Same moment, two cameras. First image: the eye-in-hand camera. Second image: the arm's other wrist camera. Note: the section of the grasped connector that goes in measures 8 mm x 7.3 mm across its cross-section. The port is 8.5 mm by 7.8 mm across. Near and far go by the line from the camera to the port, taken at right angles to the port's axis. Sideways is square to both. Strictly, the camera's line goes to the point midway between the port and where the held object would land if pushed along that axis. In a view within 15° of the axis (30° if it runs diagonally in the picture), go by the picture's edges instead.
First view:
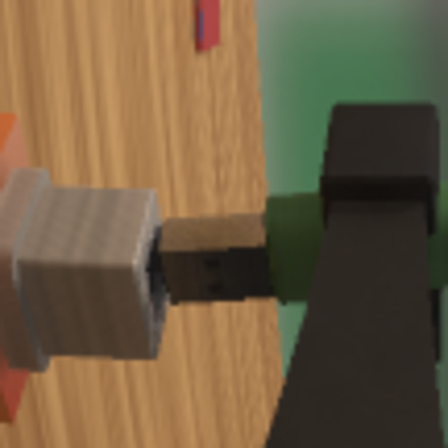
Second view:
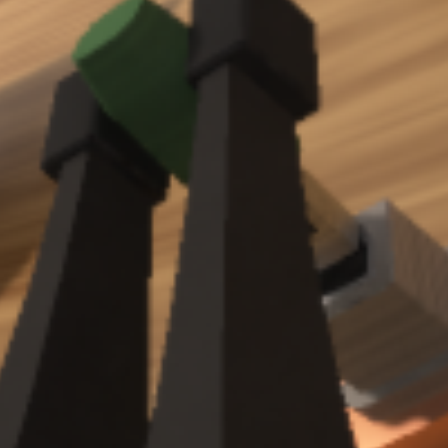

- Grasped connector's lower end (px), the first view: [164, 257]
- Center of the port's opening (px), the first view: [156, 274]
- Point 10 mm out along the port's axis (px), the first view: [245, 276]
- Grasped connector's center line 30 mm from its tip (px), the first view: [429, 235]
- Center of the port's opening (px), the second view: [335, 267]
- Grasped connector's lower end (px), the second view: [332, 246]
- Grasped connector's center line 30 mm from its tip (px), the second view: [148, 68]
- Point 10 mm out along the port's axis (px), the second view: [275, 217]
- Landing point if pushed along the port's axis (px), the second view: [335, 248]
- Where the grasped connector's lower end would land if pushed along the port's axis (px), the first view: [159, 257]

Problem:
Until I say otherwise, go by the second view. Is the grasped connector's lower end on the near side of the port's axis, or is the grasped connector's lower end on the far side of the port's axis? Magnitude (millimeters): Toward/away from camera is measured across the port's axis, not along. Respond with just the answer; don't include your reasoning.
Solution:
Far side, 2.5 mm

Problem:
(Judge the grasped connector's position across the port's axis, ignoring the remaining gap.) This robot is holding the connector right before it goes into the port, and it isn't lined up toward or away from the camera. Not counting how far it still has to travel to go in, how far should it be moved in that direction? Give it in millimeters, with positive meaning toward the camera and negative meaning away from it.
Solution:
+2.5 mm

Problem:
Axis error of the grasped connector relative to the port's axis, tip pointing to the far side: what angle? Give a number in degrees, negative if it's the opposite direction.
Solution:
-5

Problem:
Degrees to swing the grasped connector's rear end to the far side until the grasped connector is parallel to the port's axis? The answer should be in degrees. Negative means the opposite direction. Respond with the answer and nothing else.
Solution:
-5
